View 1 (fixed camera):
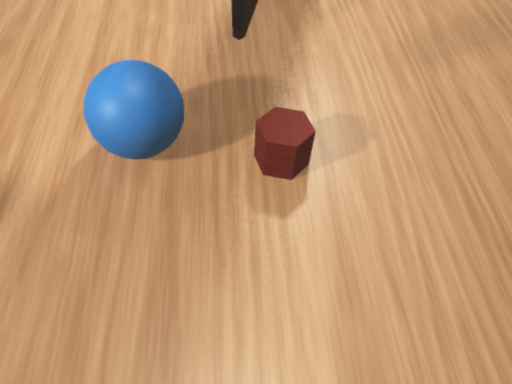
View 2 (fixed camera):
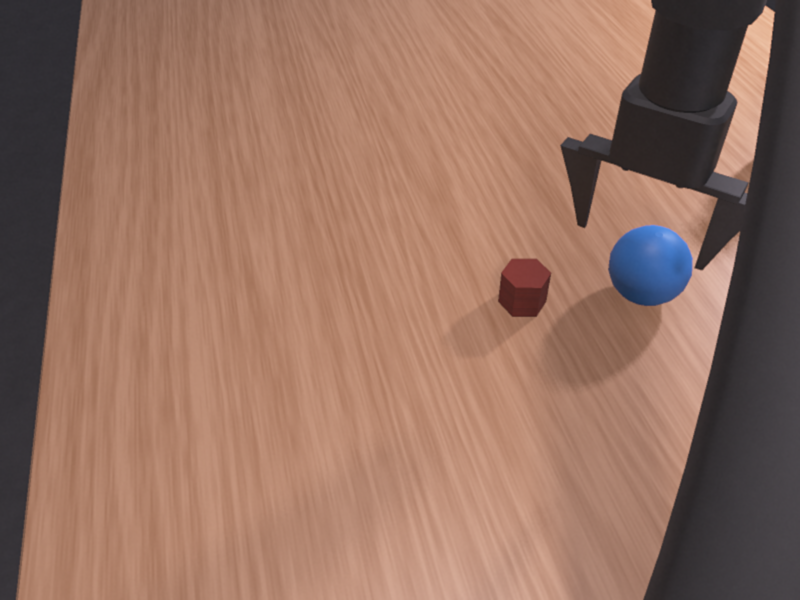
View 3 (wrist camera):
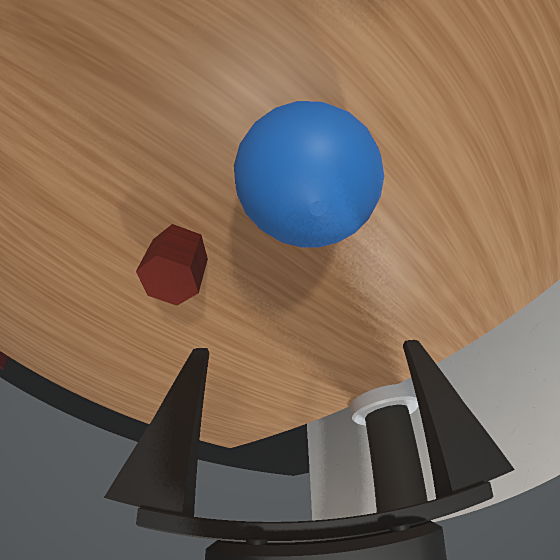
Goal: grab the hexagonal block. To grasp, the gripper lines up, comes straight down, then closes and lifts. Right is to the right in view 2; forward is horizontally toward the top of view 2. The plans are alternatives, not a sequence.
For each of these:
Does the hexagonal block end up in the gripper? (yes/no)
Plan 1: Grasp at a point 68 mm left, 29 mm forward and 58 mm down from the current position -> yes
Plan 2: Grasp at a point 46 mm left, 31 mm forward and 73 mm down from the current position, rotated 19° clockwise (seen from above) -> no
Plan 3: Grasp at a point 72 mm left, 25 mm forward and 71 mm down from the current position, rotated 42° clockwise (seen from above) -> yes
